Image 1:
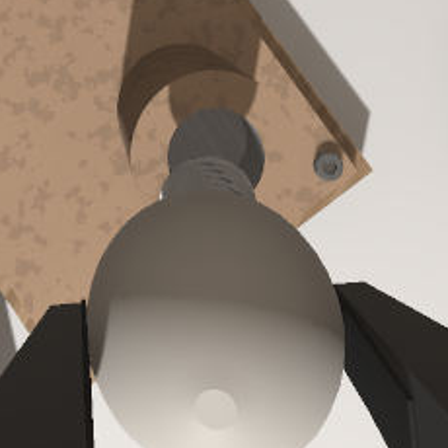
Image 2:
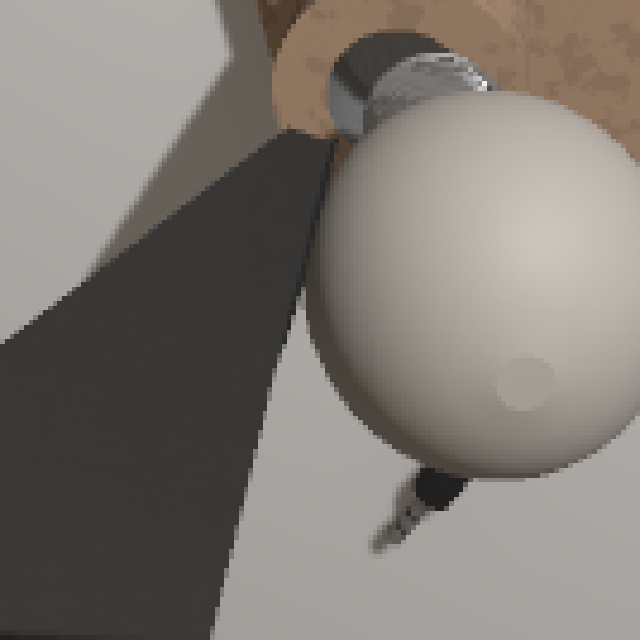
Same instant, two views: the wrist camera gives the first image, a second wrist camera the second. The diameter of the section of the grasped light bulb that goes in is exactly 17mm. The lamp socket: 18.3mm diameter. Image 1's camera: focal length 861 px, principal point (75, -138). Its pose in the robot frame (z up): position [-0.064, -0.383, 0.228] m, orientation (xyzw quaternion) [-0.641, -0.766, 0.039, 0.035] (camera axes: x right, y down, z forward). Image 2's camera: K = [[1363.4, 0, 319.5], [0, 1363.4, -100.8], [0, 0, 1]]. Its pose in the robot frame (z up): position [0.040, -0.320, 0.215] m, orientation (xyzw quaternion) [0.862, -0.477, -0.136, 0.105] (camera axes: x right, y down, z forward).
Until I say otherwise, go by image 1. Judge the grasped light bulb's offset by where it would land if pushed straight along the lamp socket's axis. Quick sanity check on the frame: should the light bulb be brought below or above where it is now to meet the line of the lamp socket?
Above
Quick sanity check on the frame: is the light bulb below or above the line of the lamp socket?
Below
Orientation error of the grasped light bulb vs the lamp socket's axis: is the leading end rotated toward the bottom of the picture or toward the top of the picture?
up
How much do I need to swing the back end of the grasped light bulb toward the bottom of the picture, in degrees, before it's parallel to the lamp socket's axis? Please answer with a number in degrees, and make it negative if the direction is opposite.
-9
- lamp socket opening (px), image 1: (216, 157)
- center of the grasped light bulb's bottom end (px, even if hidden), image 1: (208, 201)
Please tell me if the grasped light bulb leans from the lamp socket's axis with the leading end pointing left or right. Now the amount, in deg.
right, 8 deg
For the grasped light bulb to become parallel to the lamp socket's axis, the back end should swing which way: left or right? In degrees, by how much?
right, 8 deg
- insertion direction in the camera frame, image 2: [0.14, -0.31, 0.94]
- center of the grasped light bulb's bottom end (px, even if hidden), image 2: (433, 118)
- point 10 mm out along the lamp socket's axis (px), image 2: (392, 135)
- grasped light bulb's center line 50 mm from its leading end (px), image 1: (214, 389)
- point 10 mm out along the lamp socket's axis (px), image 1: (225, 170)
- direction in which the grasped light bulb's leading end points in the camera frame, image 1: [0.14, -0.05, 0.99]
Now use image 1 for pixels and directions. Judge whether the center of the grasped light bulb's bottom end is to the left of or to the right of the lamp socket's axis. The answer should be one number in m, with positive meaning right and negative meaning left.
-0.0033
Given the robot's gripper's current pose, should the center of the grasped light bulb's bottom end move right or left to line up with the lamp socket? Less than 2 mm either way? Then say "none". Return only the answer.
right
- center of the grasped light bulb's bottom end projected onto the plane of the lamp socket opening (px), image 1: (198, 184)
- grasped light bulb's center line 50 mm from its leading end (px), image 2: (516, 358)
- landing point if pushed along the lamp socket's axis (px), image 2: (438, 75)
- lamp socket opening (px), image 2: (399, 97)
